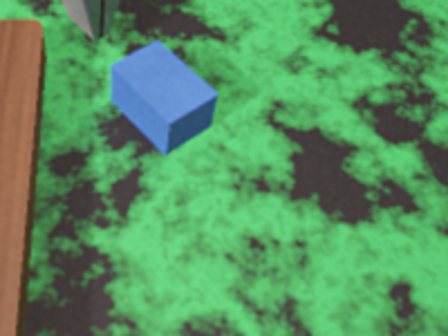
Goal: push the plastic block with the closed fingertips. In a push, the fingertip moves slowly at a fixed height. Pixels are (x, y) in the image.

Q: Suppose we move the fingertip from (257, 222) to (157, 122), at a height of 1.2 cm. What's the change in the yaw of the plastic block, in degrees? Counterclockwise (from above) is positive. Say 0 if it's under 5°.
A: -18
